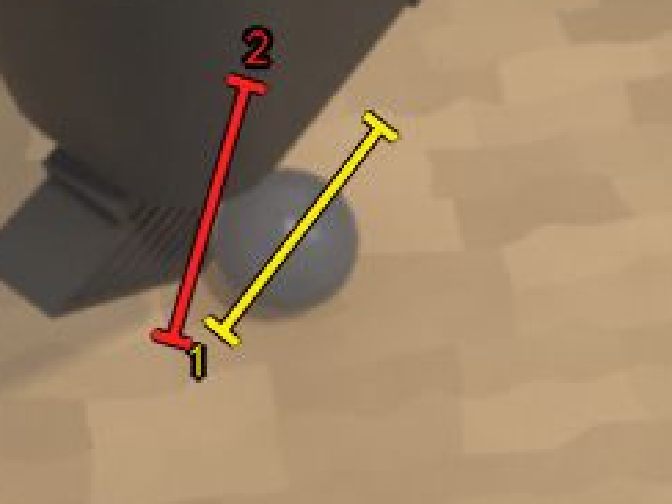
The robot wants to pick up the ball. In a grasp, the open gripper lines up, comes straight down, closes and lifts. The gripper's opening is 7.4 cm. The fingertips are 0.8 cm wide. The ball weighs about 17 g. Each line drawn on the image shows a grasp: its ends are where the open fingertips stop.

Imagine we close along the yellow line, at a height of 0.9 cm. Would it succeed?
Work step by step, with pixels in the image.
Open fingertips: (221, 331) and (380, 127)
Way in: clear.
The fingers overlap it by 2.9 cm from their tips.
Width at the pads: 3.7 cm
Once gripped, the pads press on it head-on.
Weight: about 17 g
Center of mass: (285, 240), 0.1 cm horizontally from the middle of where it's gripped
The pads can hold that.
Answer: Yes.
